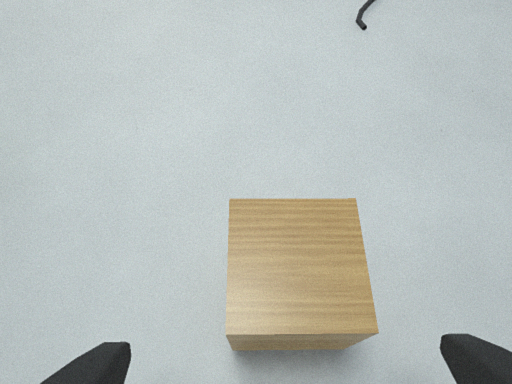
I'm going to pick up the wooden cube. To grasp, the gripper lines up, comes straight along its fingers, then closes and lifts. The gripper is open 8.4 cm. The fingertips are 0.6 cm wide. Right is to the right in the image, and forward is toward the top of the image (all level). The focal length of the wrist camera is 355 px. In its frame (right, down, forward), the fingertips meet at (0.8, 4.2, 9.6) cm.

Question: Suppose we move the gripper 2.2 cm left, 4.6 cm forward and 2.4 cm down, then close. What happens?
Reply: A finger hits the wooden cube on the way in.

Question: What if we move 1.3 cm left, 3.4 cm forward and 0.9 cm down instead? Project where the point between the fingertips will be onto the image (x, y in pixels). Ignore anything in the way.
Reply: (241, 240)

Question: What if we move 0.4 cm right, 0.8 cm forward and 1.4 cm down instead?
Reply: (293, 324)
